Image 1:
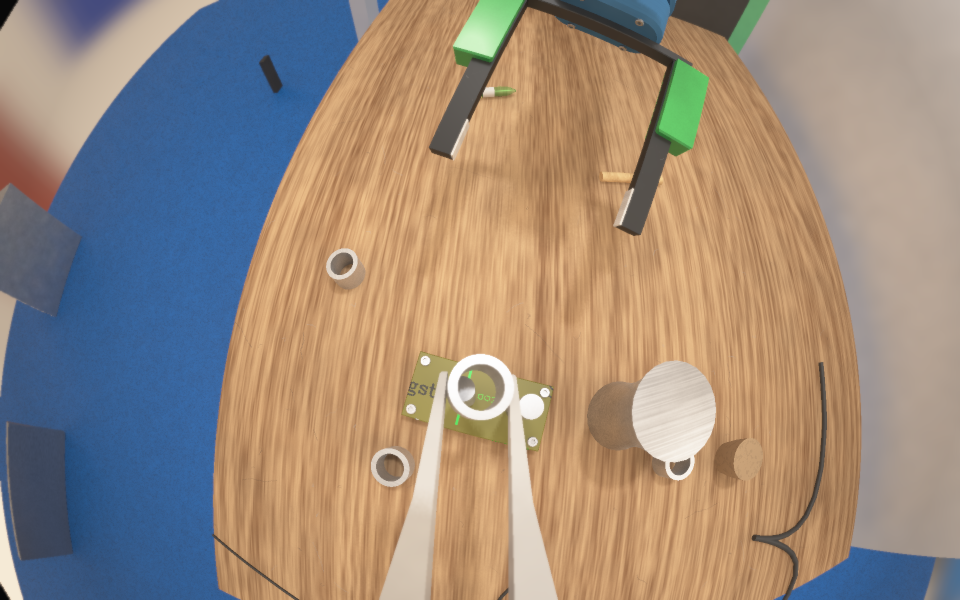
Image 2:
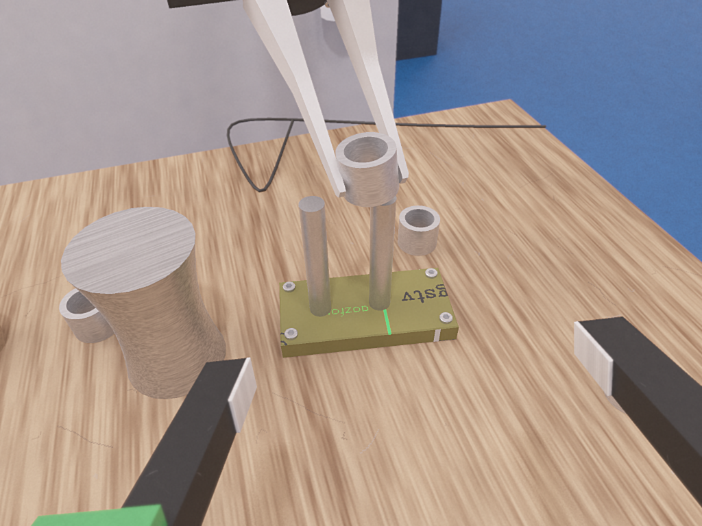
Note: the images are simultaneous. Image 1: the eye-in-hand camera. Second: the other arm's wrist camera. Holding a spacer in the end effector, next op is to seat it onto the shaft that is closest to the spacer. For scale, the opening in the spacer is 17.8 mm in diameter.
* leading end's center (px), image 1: (475, 391)
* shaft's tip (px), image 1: (462, 388)
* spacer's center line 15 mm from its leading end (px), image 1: (479, 388)
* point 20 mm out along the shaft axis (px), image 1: (460, 384)
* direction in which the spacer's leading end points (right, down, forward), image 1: [-0.16, 0.31, 0.94]
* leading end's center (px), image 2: (370, 188)
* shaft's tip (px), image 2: (383, 197)
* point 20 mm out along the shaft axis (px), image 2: (385, 158)
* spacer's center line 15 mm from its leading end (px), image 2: (367, 159)
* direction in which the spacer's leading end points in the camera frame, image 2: [0.13, 0.68, 0.72]
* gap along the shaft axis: 5 mm
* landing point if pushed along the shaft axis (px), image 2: (370, 198)
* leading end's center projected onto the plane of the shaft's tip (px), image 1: (475, 392)
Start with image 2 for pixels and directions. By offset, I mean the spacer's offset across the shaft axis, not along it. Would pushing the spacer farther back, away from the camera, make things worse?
No
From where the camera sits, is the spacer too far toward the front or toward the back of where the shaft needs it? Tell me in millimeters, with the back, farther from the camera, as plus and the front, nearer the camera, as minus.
-1 mm
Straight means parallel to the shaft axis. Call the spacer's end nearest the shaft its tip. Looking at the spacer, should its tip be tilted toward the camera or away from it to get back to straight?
toward
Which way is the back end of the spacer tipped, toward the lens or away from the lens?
Toward the lens
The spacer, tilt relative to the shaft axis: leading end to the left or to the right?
right
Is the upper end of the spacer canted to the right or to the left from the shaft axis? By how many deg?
left, 6°
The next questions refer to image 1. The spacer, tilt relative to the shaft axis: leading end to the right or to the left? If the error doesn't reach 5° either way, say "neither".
left
